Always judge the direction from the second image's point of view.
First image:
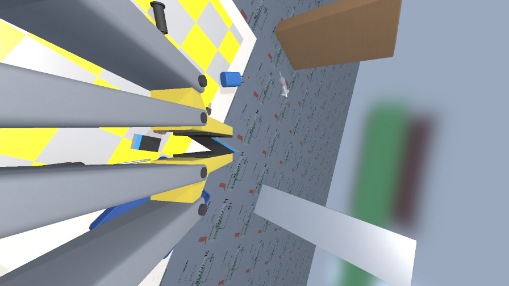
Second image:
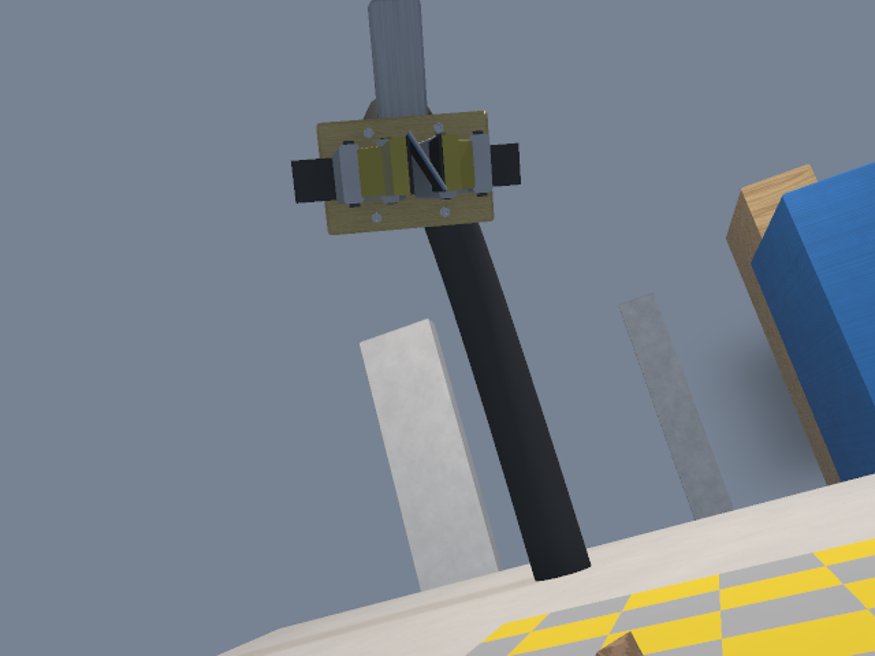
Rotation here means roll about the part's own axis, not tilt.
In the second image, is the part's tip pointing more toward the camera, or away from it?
Toward
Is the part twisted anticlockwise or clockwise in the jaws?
Anticlockwise
